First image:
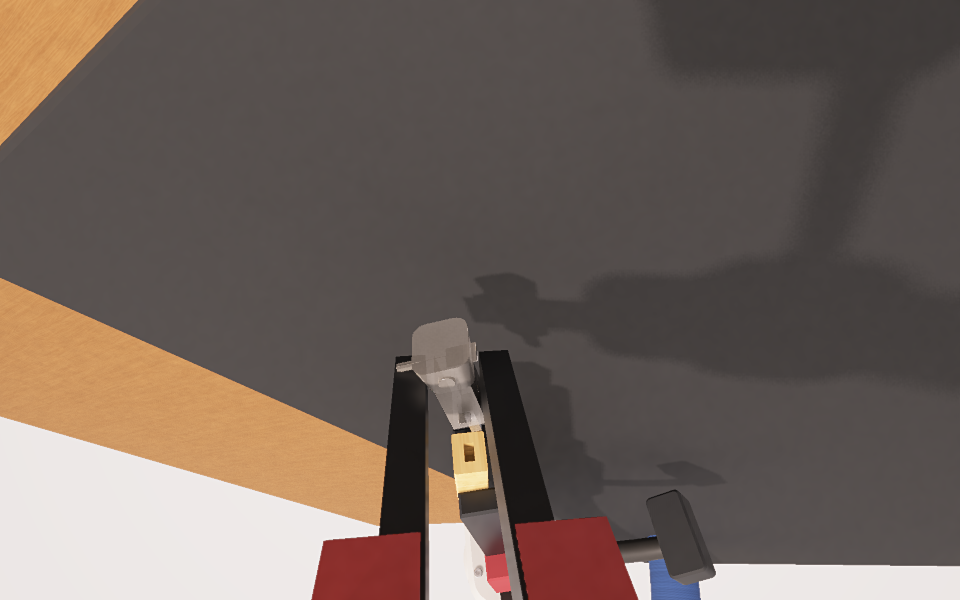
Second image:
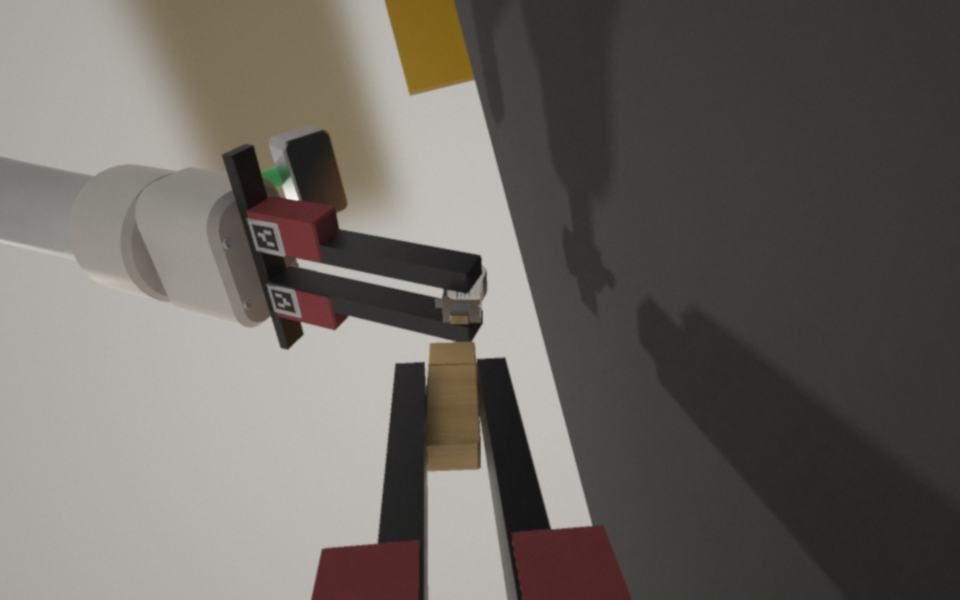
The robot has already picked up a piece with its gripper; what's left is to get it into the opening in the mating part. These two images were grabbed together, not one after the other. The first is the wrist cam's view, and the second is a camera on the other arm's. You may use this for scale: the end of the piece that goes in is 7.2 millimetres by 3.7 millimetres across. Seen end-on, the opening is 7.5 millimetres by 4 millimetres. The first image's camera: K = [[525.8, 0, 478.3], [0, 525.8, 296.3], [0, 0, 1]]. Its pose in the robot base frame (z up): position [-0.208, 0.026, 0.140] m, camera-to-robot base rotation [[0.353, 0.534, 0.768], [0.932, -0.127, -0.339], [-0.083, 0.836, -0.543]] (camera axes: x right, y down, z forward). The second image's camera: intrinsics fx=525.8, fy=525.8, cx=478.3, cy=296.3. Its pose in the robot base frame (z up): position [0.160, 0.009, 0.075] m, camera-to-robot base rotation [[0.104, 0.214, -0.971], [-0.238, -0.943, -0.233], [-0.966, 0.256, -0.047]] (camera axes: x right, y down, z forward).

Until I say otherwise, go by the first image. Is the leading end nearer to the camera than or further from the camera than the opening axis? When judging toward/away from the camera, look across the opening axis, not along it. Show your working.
The first image: leading end at (476, 422), opening at (469, 452)
The second image: leading end at (459, 320), opening at (452, 356)
Let g be the gap along the axis, d the offset away from the first image's camera, and s the offset to the right in the first image
s ≈ 3.5 mm
In the first image it looks 9.9 mm out along the axis: 0.42 g + 0.91 d - 0.02 s = 9.9
In the second image it looks 14.0 mm out along the axis: 0.62 g + 0.04 d + 0.78 s = 14.0
Solving: g = 18.0 mm, d = 2.6 mm
Answer: Further

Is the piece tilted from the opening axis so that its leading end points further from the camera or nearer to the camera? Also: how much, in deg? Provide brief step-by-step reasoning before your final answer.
Leading end at (476, 422)
30 mm back along its center line: (454, 375)
If it were straight, that would be at (473, 378)
The difference has a component of 5.9 px further from the camera
At about 2.65 px/mm, that's 5.9 / 2.65 = 2.2 mm
Its rear end leans asin(2.2 / 30) = 4° that way, so its leading end points nearer to the camera
Answer: 4 degrees nearer

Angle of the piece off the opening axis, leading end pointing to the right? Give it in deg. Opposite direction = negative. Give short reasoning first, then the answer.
Leading end at (476, 422)
30 mm back along its center line: (454, 375)
If it were straight, that would be at (473, 378)
The difference has a component of 18.9 px to the left
At about 3.11 px/mm, that's 18.9 / 3.11 = 6.1 mm
Its rear end leans asin(6.1 / 30) = 12° that way, so its leading end points to the right
Answer: +12
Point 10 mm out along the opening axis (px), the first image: (468, 440)
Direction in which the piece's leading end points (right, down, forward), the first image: [0.23, 0.68, 0.70]
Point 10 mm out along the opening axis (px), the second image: (452, 339)
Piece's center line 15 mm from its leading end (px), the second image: (461, 305)
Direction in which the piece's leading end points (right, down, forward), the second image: [-0.04, 0.35, -0.94]
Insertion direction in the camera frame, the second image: [0.04, 0.53, -0.85]
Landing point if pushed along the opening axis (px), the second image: (459, 348)
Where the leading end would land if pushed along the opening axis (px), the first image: (477, 444)

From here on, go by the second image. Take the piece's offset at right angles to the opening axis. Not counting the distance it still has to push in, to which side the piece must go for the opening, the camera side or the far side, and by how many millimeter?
To the far side, 3.6 mm.
